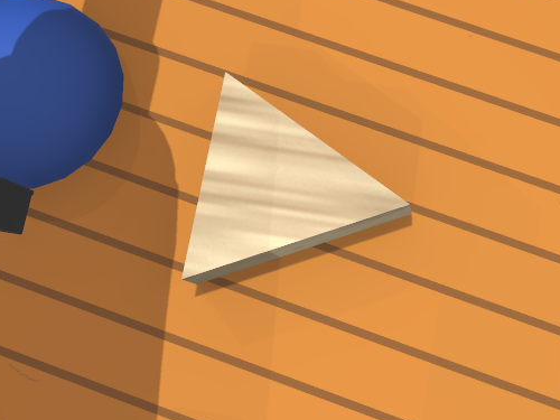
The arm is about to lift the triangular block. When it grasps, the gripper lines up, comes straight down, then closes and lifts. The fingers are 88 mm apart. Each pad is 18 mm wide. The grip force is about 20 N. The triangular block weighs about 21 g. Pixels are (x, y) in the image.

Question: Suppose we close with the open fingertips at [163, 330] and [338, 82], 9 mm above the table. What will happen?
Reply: It's held firmly, and lifts cleanly.
